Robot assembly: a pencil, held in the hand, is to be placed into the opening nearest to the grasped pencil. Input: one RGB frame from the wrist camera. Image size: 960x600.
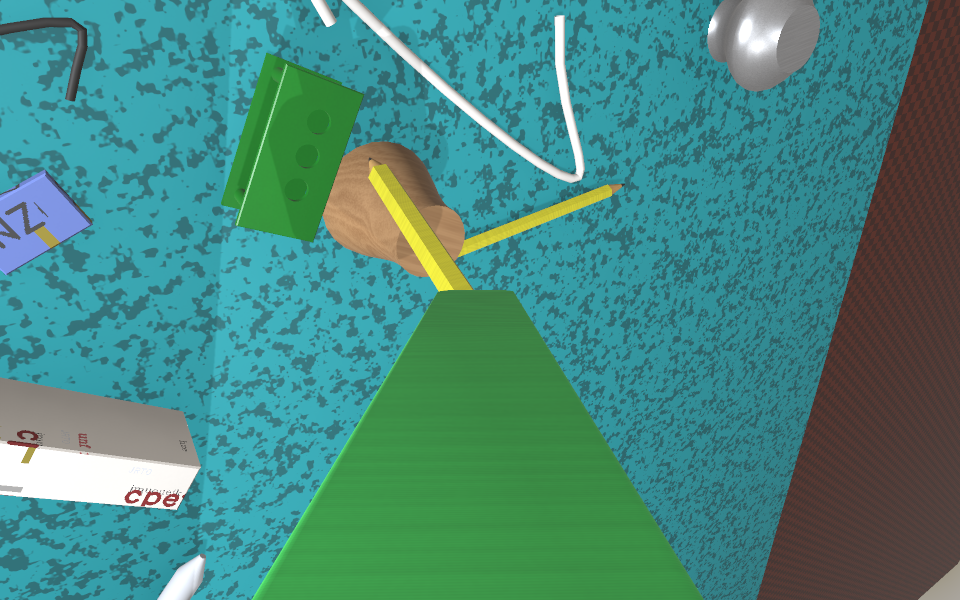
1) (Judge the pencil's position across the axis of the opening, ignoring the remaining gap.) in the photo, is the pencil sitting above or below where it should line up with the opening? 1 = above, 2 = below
2
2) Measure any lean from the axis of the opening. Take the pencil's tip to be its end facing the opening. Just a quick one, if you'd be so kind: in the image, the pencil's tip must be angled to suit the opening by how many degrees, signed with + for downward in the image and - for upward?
+7°
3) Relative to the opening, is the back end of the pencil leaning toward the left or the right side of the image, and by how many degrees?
Toward the left side, 8 degrees
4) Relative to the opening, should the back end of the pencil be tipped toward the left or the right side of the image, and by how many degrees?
Toward the right side, 8 degrees
